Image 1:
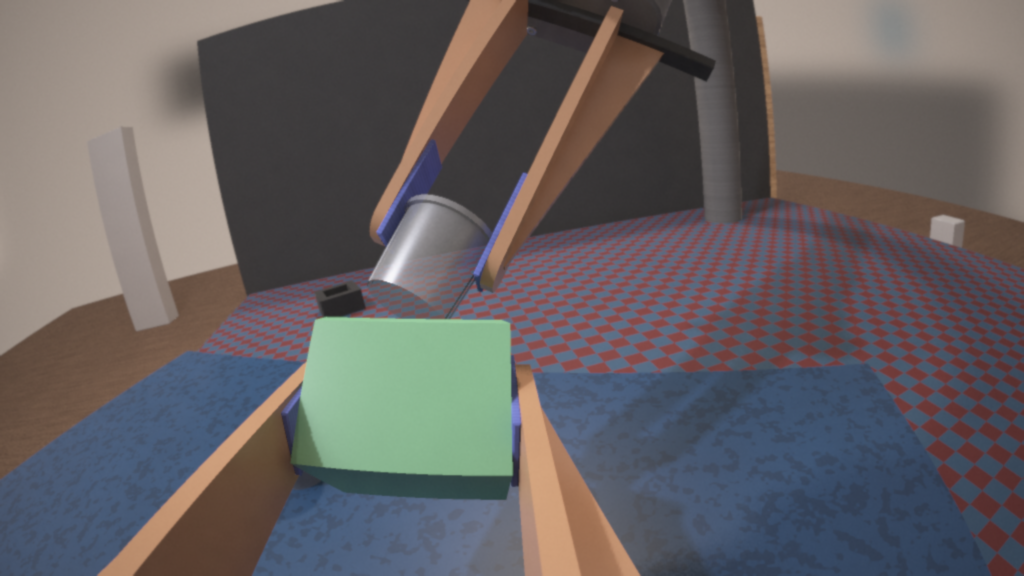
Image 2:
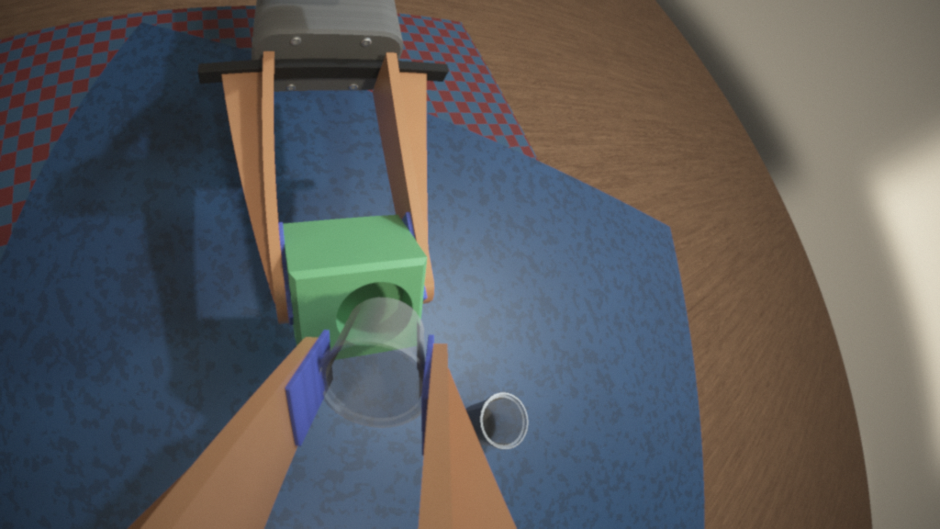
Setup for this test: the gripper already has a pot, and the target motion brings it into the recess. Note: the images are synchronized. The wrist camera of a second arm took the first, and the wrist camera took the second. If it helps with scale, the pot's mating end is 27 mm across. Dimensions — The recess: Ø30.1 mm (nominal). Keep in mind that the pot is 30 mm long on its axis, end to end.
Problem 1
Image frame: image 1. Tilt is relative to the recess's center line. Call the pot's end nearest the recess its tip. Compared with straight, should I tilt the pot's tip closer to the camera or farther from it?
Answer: Closer to the camera.
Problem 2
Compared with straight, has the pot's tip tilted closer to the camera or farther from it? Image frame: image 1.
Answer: Farther from the camera.
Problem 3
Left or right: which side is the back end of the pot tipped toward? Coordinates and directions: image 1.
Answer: Right
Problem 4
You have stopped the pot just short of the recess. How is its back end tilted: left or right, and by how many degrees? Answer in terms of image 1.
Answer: Right, 22°
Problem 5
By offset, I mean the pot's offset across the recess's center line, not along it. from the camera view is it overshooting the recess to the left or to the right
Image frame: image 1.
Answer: to the left
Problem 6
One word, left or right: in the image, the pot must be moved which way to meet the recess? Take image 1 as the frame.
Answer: right
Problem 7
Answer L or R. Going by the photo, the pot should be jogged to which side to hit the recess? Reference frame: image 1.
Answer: R
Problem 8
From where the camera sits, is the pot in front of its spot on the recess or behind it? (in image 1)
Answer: in front
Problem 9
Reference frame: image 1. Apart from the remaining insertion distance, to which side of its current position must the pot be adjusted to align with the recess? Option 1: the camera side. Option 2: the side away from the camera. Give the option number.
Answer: 2
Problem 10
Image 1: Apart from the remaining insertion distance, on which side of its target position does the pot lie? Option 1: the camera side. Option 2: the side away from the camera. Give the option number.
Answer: 1
